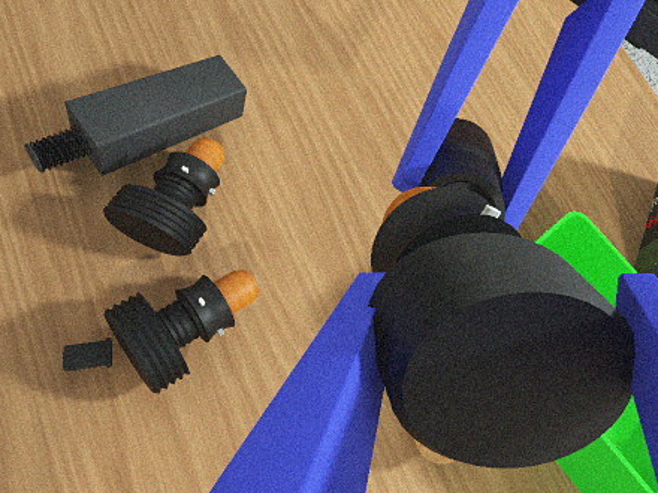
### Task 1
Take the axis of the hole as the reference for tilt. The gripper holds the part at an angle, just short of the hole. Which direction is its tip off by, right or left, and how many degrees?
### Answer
Left, 18.0 degrees

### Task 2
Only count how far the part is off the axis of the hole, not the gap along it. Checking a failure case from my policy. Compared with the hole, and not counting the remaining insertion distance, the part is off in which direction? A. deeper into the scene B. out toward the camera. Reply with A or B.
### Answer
B

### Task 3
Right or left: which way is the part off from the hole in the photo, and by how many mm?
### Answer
Left, 11.3 mm
